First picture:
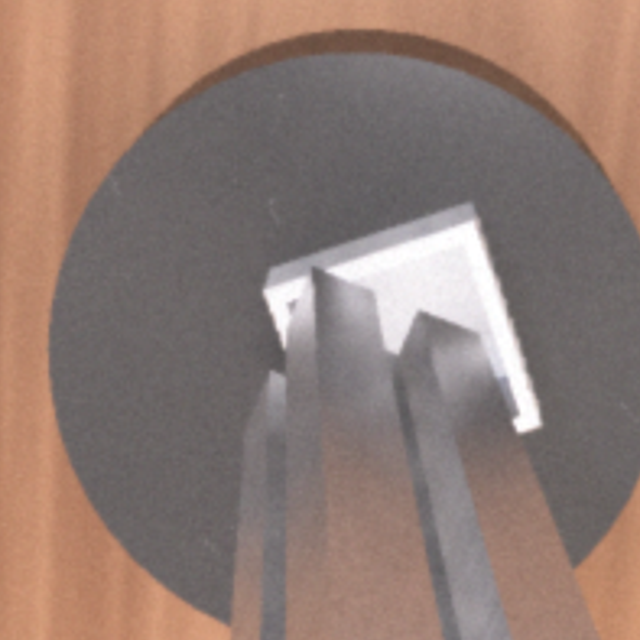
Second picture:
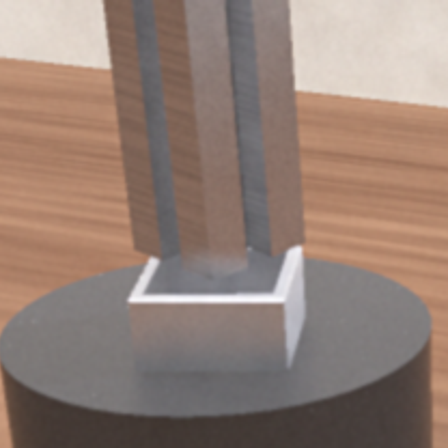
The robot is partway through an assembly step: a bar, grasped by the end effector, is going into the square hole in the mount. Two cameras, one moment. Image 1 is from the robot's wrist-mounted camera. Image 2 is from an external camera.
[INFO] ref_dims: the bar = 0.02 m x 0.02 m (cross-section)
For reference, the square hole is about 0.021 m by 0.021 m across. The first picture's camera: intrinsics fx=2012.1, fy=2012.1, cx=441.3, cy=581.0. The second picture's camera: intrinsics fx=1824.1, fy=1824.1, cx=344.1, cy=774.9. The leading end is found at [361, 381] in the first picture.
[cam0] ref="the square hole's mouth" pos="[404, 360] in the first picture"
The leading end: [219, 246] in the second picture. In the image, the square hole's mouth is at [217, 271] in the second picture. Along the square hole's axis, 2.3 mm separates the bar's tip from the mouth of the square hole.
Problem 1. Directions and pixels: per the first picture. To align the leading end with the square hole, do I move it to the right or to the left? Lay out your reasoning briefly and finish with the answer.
Leading end at [361, 381], square hole at [404, 360]
Gap along the axis ≈ 2.3 mm
Pushed straight in, it lands at [362, 376]
Its miss has a component of 43.0 px to the left
Scale that way ≈ 8.9 px/mm
Offset = 43.0 / 8.9 = 4.8 mm
Answer: Right
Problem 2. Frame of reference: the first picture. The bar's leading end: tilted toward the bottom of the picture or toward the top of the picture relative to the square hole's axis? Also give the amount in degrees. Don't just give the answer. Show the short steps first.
Leading end at [361, 381]
50 mm back along its center line: [381, 522]
If it were straight, that would be at [349, 527]
The difference has a component of 3.7 px toward the top of the picture
At about 10.74 px/mm, that's 3.7 / 10.74 = 0.3 mm
Its rear end leans asin(0.3 / 50) = 0° that way
Answer: 0 degrees
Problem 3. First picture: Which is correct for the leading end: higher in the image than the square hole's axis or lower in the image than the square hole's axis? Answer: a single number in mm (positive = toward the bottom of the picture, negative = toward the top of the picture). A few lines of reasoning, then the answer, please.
Leading end at [361, 381], square hole at [404, 360]
Gap along the axis ≈ 2.3 mm
Pushed straight in, it lands at [362, 376]
Its miss has a component of 15.9 px toward the bottom of the picture
Scale that way ≈ 8.67 px/mm
Offset = 15.9 / 8.67 = 1.8 mm
Answer: +1.8
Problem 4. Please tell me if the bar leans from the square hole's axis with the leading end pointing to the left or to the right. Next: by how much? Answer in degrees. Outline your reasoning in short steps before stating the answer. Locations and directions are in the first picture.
Leading end at [361, 381]
50 mm back along its center line: [381, 522]
If it were straight, that would be at [349, 527]
The difference has a component of 32.1 px to the right
At about 11.35 px/mm, that's 32.1 / 11.35 = 2.8 mm
Its rear end leans asin(2.8 / 50) = 3° that way, so its leading end points to the left
Answer: Left, 3 degrees
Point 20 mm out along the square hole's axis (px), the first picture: [404, 408]
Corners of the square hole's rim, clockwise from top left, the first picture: [285, 302], [464, 242], [522, 417], [347, 473]
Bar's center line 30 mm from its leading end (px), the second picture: [201, 58]
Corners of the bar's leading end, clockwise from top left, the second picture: [133, 250], [226, 214], [305, 243], [212, 281]
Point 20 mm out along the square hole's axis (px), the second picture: [207, 146]
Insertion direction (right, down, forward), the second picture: [0.03, 0.82, 0.57]
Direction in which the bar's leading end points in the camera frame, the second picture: [0.05, 0.79, 0.61]
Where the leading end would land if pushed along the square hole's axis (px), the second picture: [220, 260]
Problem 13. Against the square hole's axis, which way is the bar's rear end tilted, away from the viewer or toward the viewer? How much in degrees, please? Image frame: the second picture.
Toward, 3 degrees
